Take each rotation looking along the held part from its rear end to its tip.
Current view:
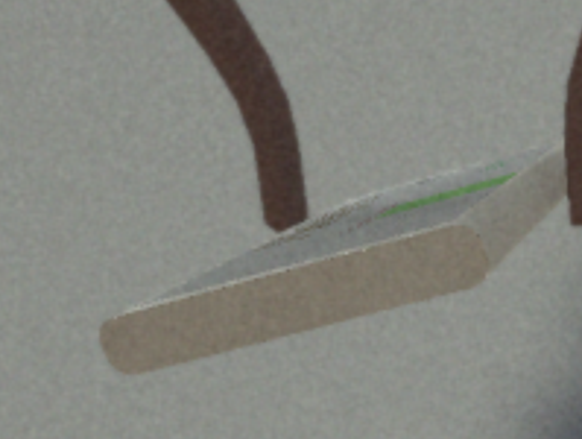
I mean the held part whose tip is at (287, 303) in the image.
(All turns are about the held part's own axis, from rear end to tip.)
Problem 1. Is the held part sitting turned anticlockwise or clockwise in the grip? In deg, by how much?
Clockwise, 12°
